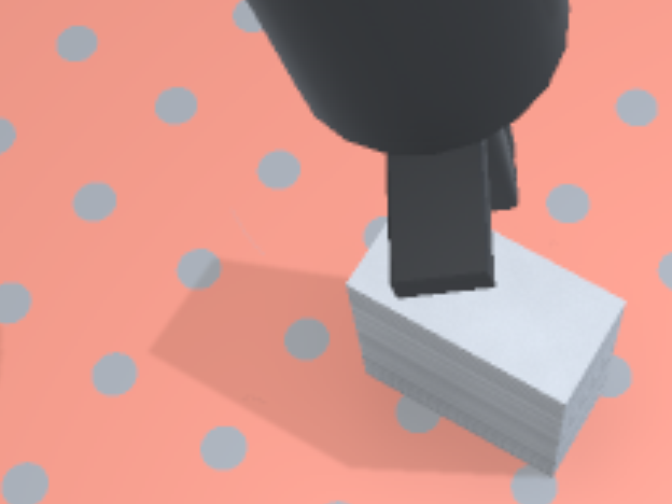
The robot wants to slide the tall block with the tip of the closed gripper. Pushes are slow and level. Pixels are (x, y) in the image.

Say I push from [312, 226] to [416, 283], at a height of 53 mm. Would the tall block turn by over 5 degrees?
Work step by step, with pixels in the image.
In the image, it goes mostly right.
The center of mass is at [485, 340]. Projected to the push's height, it's at [485, 320].
The push's line passes through the center of mass.
Pushing right, through the center of mass, slides it with almost no turn.
Answer: No.
